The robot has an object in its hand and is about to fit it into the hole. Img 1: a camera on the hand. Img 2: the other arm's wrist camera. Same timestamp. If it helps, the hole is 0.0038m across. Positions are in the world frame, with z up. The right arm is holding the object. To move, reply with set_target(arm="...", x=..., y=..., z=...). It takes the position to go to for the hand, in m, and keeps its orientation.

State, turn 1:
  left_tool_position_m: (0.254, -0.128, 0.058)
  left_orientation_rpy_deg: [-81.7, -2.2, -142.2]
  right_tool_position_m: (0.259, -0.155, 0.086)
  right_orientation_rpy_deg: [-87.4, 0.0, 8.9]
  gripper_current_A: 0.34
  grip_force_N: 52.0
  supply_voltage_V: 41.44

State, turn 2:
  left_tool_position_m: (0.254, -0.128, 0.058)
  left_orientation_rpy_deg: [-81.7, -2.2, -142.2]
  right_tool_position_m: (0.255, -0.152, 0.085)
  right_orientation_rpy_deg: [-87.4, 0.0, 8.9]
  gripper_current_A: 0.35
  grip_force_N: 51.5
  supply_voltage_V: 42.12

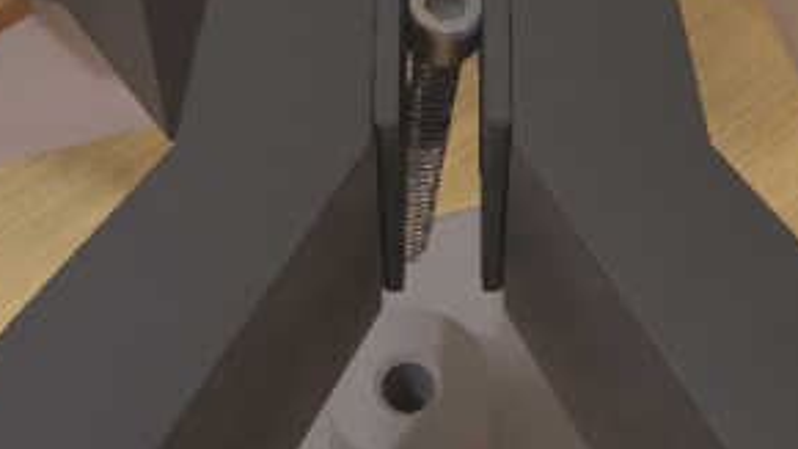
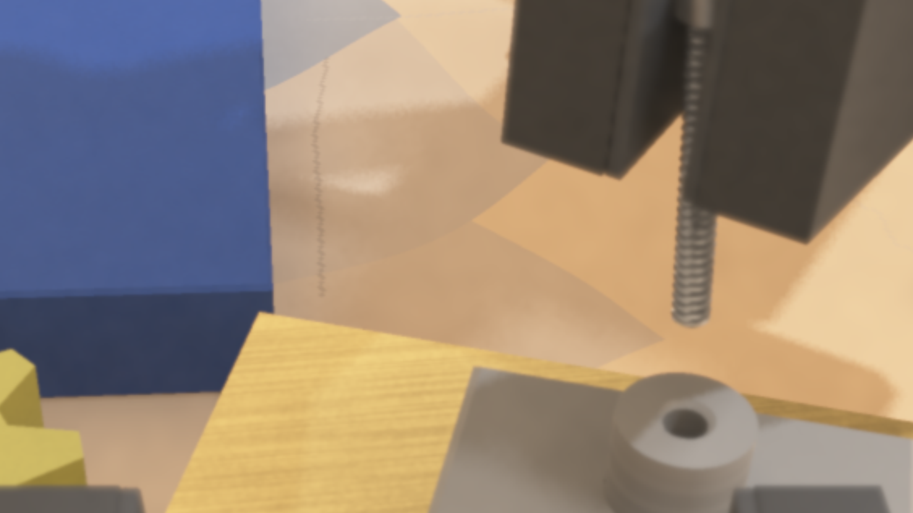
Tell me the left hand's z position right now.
0.058 m
